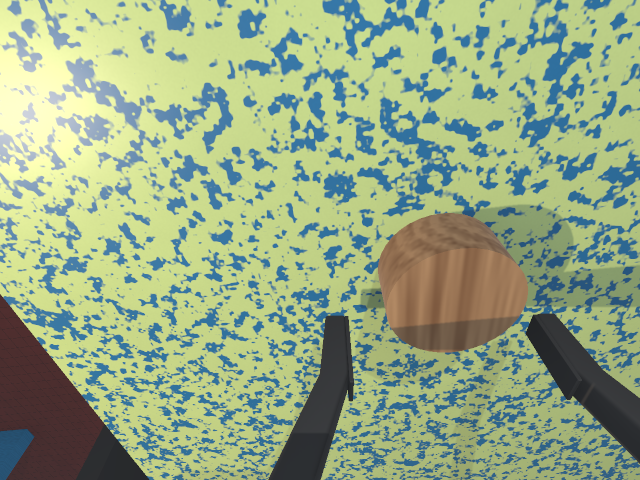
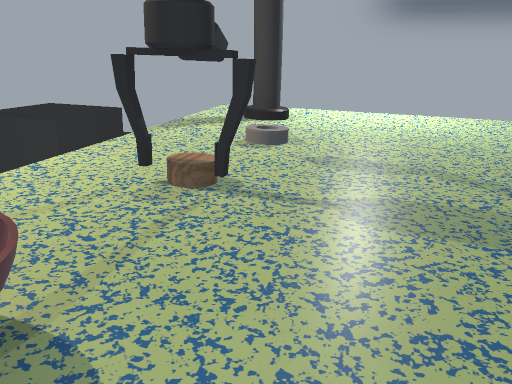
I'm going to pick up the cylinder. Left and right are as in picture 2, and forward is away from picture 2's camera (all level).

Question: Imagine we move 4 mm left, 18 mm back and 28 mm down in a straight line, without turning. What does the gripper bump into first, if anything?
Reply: The table
